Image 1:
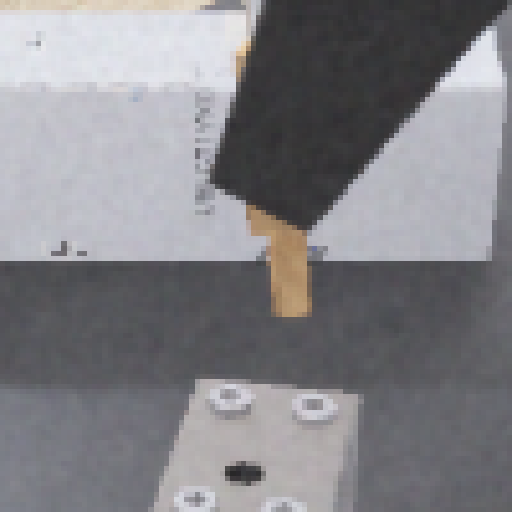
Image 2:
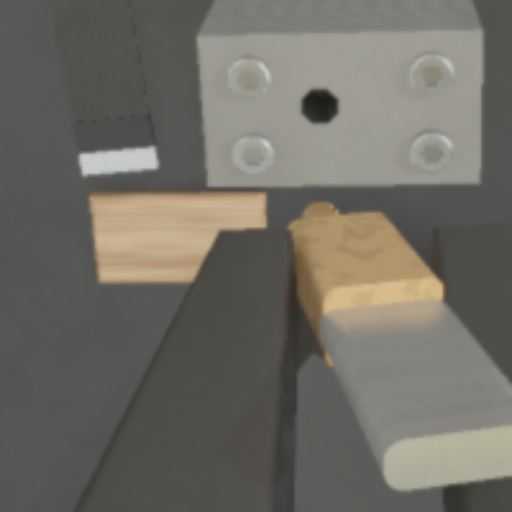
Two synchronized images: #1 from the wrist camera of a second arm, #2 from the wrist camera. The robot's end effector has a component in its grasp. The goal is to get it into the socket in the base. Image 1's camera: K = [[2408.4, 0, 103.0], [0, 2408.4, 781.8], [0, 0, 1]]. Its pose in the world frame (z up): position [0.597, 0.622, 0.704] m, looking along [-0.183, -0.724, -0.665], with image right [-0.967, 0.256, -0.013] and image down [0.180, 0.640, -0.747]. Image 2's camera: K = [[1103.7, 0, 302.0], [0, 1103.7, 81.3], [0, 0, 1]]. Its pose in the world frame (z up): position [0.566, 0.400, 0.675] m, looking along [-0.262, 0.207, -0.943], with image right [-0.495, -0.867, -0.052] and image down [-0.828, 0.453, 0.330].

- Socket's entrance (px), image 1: [244, 473]
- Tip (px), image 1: [293, 312]
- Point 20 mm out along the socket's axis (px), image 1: [250, 303]
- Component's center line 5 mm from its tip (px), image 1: [289, 262]
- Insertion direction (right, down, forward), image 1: [0.01, 0.75, 0.66]
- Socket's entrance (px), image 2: [319, 106]
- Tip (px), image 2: [319, 219]
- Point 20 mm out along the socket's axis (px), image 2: [311, 182]
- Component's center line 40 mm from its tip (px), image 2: [442, 414]
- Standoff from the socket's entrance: 19.2 mm
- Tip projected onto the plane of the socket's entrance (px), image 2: [326, 142]
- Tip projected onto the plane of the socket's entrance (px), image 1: [285, 475]
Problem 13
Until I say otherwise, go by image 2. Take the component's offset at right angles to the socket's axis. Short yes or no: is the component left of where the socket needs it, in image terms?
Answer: No
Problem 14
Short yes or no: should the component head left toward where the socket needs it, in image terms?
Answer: Yes
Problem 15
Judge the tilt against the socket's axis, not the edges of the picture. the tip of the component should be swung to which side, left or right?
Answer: right
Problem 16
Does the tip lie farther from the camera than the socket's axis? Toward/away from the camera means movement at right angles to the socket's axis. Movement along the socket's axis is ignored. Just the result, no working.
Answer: Yes
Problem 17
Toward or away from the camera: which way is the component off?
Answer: Away from the camera
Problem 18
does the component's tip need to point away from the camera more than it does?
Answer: no
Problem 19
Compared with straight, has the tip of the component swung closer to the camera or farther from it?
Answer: farther
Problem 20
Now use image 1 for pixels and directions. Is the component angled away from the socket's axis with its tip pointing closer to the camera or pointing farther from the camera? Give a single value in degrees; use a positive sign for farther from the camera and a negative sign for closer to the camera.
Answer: -14
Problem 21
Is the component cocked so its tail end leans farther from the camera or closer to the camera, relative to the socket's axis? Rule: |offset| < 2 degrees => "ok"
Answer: Farther
